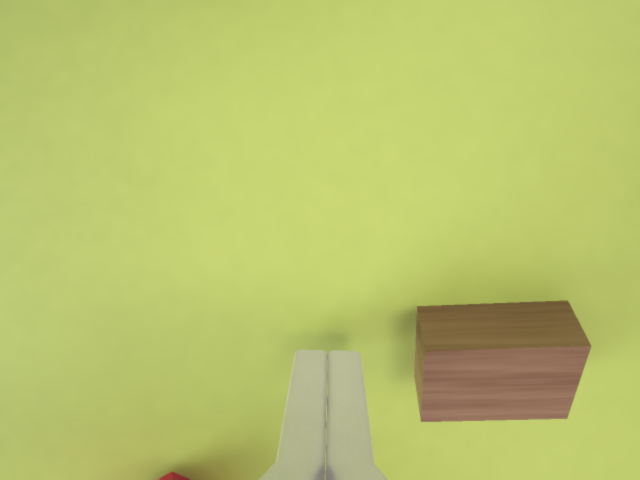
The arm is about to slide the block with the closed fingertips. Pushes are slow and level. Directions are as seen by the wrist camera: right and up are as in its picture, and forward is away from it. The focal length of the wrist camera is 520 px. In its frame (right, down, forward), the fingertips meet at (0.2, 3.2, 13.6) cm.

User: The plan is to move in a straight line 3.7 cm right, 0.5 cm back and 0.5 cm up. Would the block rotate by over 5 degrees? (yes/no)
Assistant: yes
